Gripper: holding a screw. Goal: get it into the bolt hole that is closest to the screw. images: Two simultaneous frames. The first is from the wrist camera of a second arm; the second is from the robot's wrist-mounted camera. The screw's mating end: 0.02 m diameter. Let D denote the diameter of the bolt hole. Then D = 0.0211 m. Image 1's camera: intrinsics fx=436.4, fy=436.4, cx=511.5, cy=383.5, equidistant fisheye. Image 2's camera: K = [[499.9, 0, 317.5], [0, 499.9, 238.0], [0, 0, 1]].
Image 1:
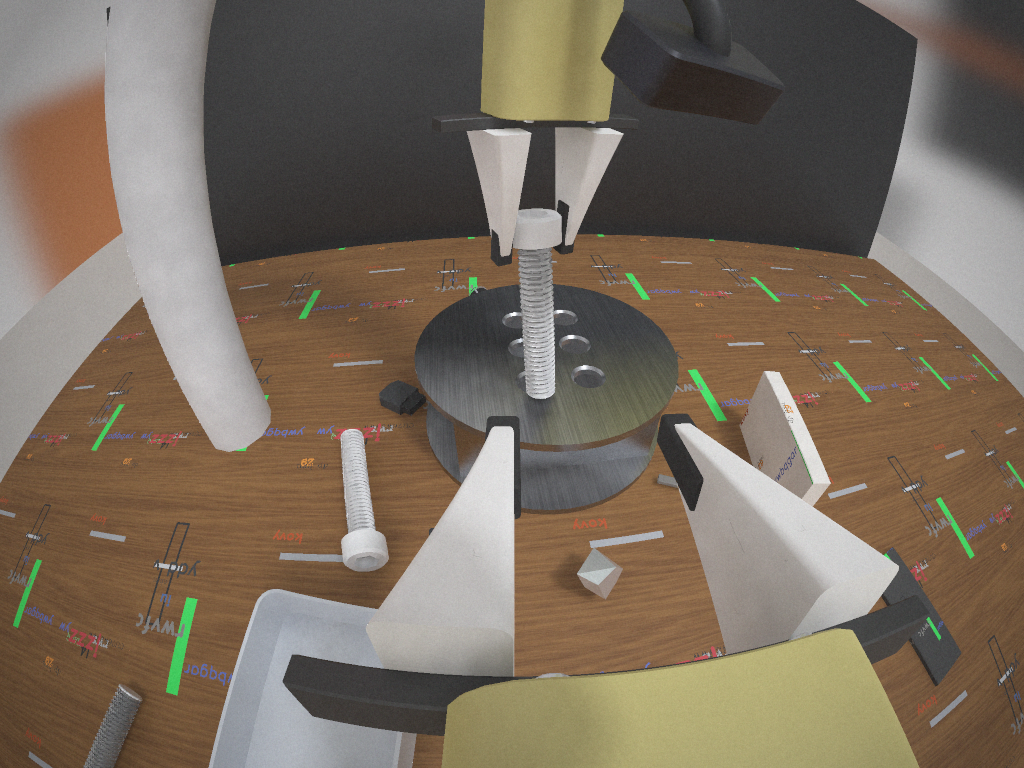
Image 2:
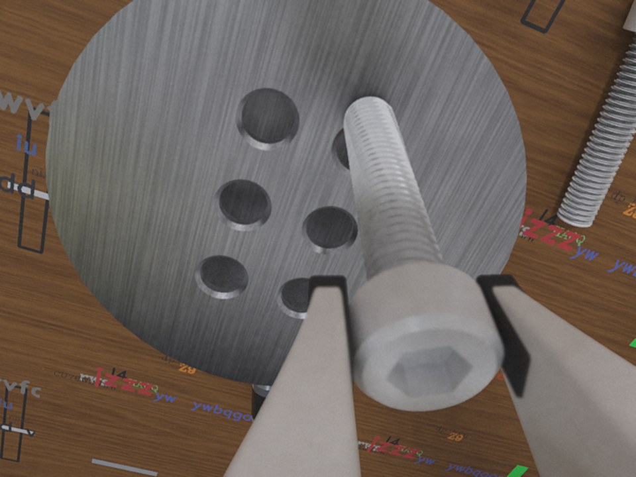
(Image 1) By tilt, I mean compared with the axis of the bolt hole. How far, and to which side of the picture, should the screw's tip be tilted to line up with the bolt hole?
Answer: 5° to the left
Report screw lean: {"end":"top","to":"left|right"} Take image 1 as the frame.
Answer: {"end":"top","to":"left"}
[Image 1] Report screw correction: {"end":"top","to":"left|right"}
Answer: {"end":"top","to":"right"}
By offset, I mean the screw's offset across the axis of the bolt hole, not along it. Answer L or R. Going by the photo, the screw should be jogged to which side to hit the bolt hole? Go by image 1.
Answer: L
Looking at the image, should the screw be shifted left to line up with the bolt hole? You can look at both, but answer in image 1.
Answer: Yes
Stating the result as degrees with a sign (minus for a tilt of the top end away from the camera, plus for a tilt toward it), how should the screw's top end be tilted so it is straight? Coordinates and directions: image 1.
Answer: +6°
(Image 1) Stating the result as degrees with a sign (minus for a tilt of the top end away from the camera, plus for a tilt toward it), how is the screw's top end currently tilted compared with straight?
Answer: -6°
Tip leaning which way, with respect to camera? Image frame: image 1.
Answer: Toward the camera.
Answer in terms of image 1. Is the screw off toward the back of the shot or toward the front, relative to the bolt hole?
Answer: Toward the front
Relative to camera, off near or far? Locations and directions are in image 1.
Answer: Near
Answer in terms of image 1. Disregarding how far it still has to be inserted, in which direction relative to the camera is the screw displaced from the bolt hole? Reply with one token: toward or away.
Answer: toward
